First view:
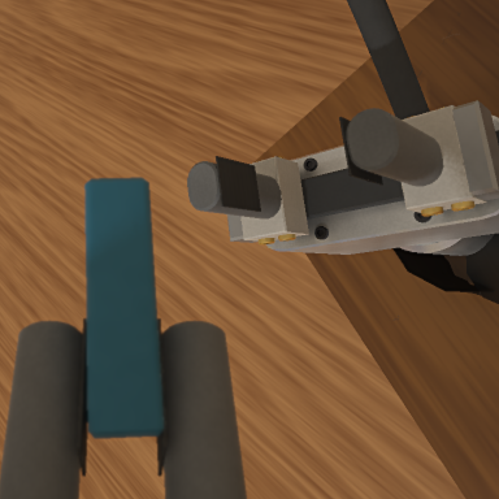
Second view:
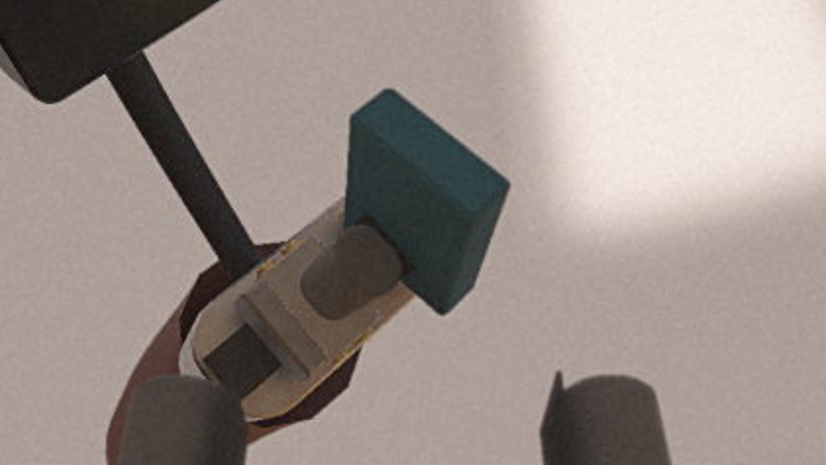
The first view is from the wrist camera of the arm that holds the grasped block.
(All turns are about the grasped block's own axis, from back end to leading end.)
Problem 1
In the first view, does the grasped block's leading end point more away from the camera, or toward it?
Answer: Away
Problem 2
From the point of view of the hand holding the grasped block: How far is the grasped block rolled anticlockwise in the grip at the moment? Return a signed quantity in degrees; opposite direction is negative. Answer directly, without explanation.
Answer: -2
